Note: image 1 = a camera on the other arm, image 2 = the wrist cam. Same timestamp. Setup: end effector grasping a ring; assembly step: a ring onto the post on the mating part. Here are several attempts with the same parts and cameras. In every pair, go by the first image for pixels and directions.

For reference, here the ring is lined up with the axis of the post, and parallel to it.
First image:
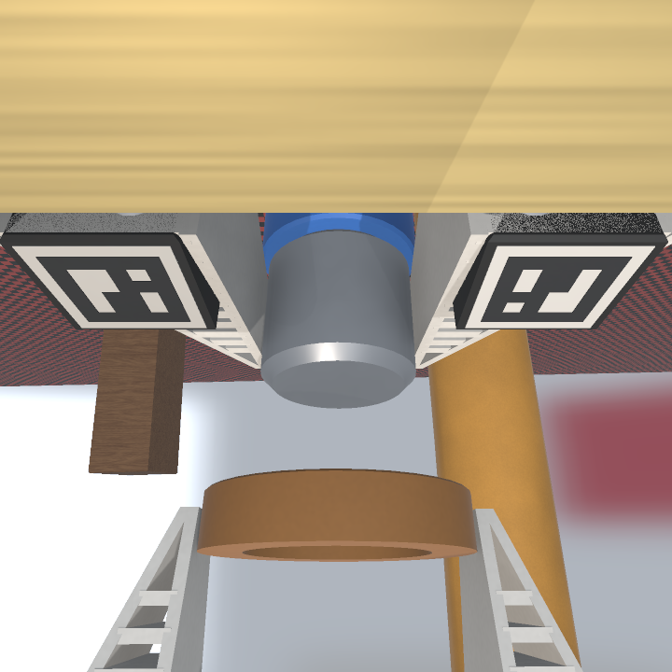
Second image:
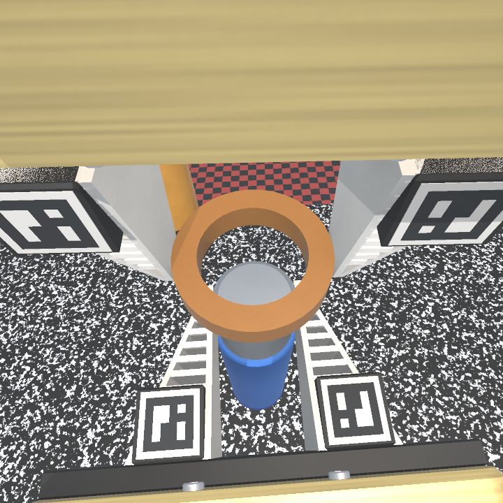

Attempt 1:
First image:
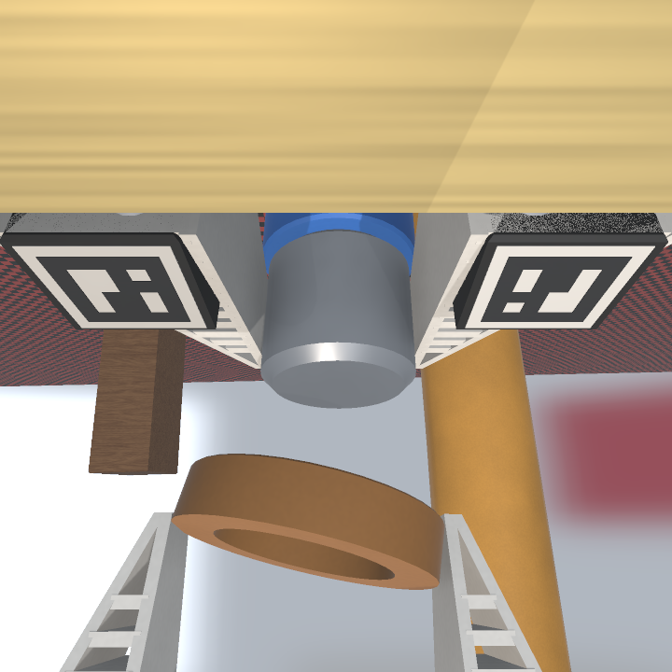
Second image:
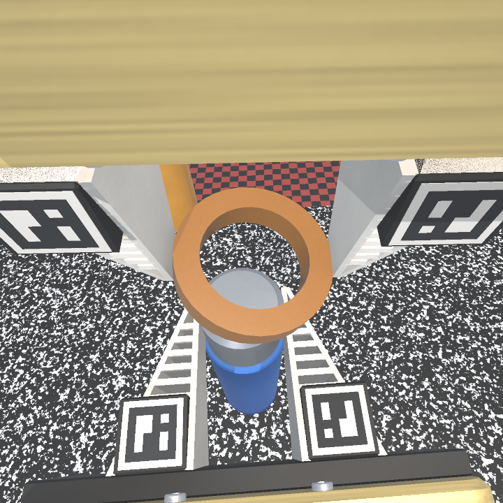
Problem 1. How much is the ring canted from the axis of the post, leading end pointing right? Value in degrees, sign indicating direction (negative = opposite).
12
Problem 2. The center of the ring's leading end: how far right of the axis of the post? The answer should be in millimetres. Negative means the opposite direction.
-3.3

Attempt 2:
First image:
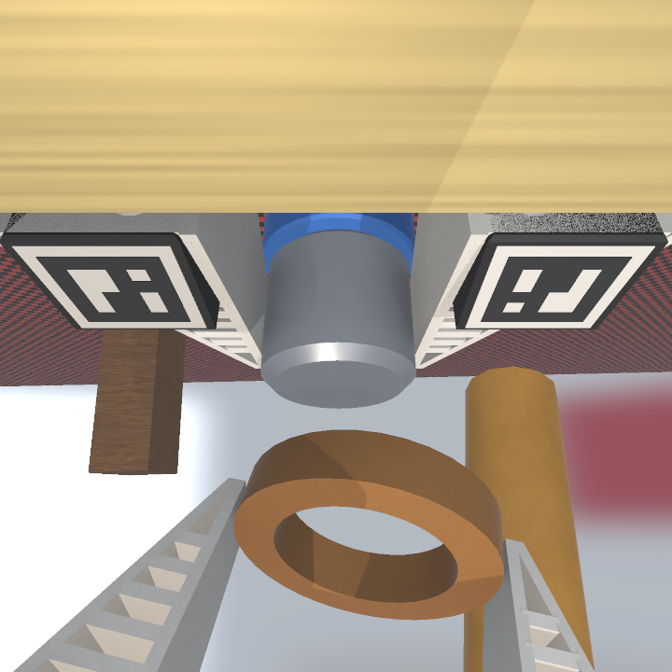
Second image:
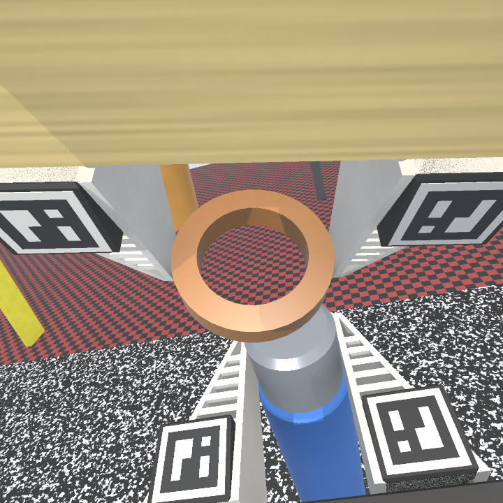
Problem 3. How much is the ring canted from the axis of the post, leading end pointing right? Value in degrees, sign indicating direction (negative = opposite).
11
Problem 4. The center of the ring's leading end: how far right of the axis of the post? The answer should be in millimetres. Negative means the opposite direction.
5.1
